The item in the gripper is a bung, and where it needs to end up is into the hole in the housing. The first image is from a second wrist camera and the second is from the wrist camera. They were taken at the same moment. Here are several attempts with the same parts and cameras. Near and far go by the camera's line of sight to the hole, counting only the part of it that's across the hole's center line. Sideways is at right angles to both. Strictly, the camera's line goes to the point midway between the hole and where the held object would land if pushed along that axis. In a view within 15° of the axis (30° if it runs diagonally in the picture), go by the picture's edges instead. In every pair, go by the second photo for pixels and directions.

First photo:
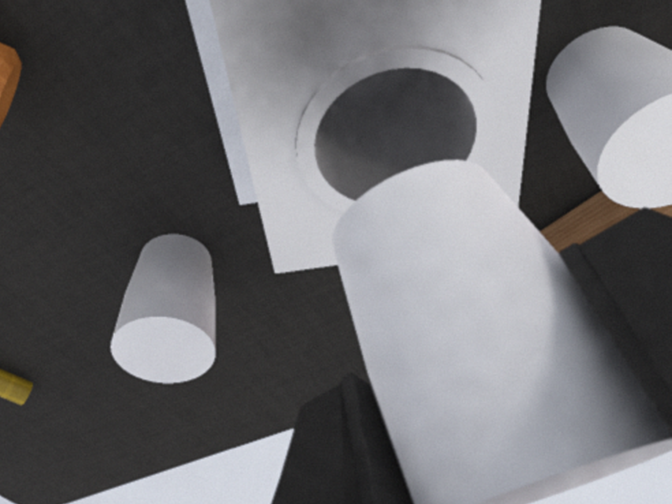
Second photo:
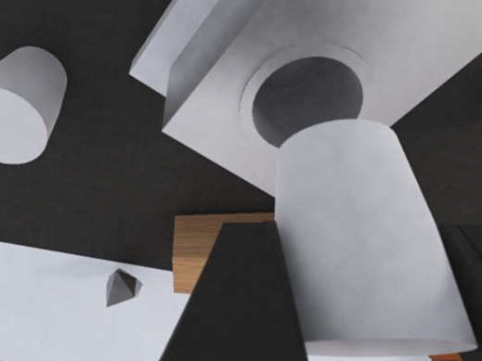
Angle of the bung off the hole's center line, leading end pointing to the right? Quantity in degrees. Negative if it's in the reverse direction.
10.4
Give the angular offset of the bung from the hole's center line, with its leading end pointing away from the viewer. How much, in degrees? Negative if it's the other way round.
-19.5
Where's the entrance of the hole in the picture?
(306, 108)
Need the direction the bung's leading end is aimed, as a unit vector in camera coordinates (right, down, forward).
[0.02, -0.88, 0.48]

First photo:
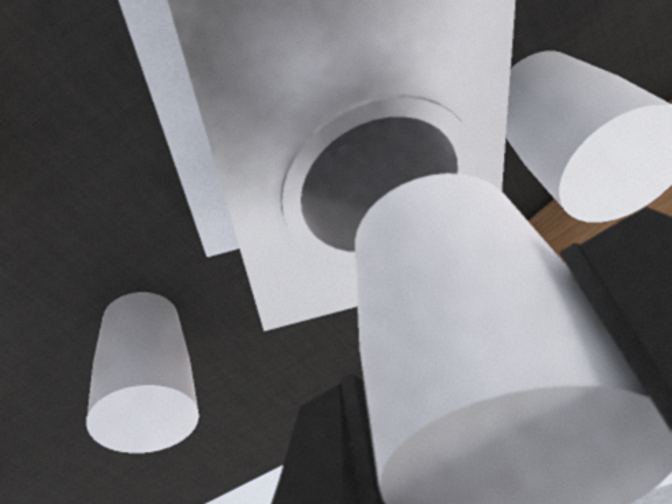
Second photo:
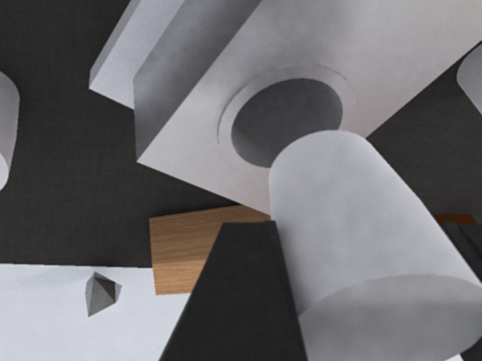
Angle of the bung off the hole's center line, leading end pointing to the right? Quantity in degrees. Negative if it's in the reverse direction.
3.3
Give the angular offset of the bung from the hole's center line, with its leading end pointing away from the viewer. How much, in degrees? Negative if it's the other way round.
7.9
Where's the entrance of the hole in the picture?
(286, 127)
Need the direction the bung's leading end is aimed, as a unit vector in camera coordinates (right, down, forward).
[0.00, -0.63, 0.77]

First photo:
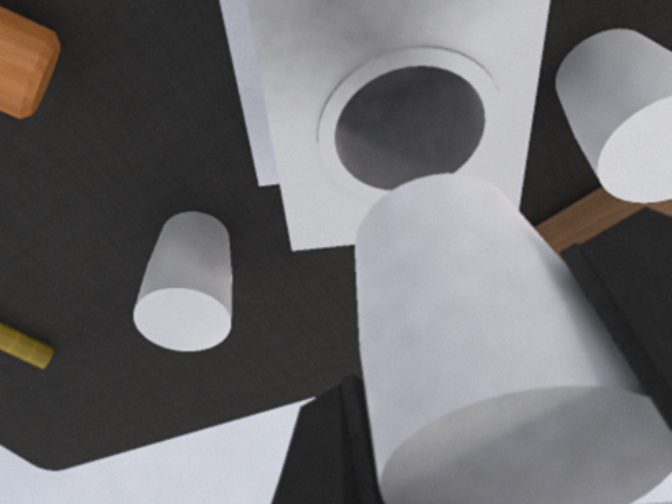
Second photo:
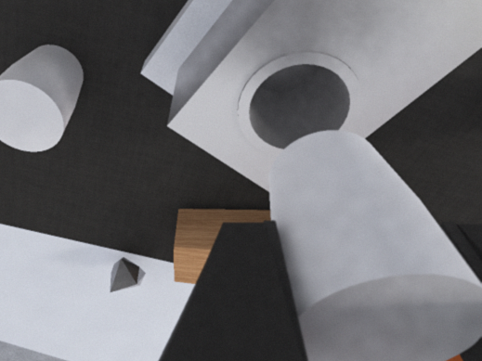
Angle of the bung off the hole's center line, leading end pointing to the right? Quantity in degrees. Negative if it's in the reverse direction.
-3.5
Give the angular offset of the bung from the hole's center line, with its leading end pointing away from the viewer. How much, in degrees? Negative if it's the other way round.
-1.8
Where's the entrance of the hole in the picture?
(298, 110)
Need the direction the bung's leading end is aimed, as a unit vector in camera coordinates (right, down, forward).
[0.00, -0.63, 0.77]

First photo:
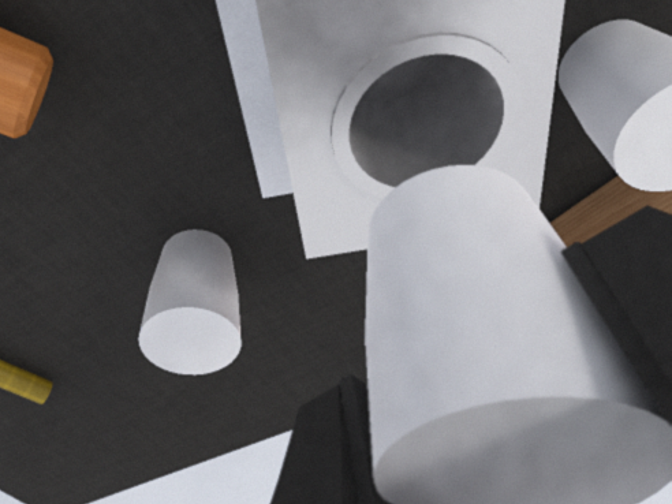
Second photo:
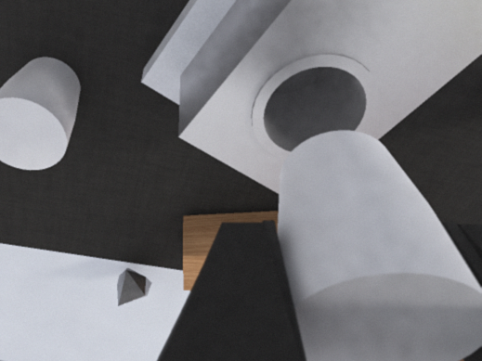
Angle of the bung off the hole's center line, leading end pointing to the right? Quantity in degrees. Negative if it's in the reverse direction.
4.3
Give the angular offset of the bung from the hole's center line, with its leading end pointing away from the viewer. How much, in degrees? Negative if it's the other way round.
2.5
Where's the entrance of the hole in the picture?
(314, 113)
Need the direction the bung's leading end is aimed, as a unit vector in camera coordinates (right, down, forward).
[0.09, -0.63, 0.77]

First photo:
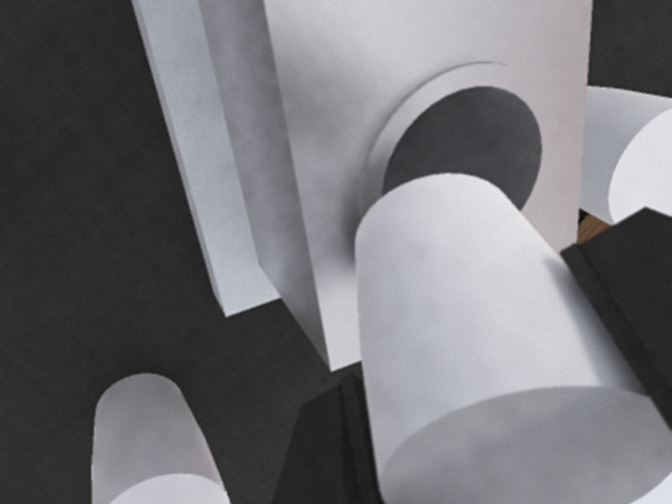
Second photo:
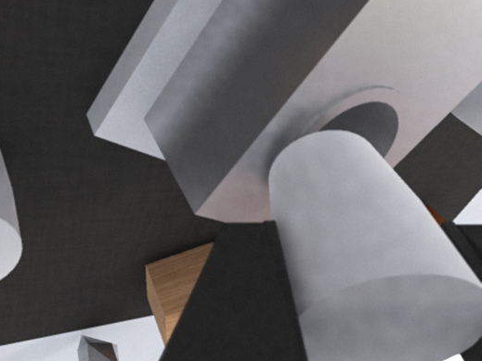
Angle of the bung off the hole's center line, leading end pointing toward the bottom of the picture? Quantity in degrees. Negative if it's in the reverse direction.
-13.4
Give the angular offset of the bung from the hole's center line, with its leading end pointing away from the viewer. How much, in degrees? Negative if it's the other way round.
16.9
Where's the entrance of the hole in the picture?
(347, 153)
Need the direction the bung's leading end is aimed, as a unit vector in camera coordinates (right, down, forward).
[0.00, -0.63, 0.77]

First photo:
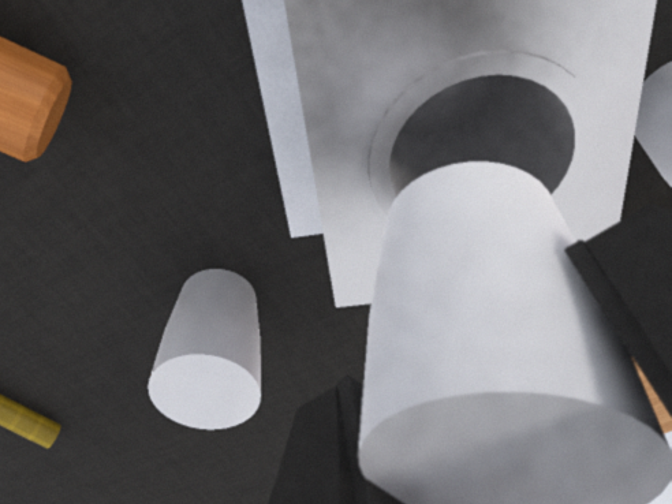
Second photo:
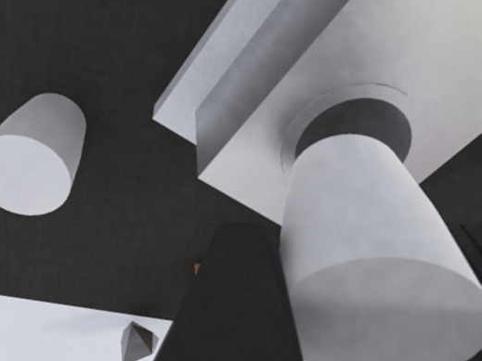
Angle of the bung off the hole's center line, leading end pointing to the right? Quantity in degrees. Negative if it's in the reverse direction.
9.0
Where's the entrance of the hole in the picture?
(352, 151)
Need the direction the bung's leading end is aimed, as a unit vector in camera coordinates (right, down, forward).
[0.18, -0.57, 0.81]
